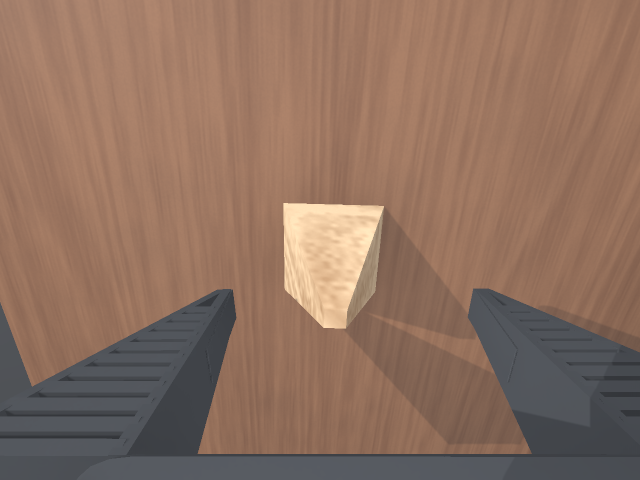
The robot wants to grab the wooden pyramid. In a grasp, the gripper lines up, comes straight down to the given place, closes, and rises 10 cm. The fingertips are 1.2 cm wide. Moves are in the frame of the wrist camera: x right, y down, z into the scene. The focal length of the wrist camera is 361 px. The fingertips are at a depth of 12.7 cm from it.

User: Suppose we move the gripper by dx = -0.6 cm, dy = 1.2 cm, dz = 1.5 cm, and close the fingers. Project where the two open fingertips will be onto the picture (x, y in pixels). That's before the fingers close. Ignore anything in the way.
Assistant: (228, 327) and (438, 327)

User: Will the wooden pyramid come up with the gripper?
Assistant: No

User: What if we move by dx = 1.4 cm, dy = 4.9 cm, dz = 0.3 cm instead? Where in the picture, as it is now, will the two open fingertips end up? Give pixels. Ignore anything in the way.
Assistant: (274, 438) and (505, 438)

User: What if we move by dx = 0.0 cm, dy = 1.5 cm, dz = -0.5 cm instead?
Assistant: (231, 349) and (475, 349)
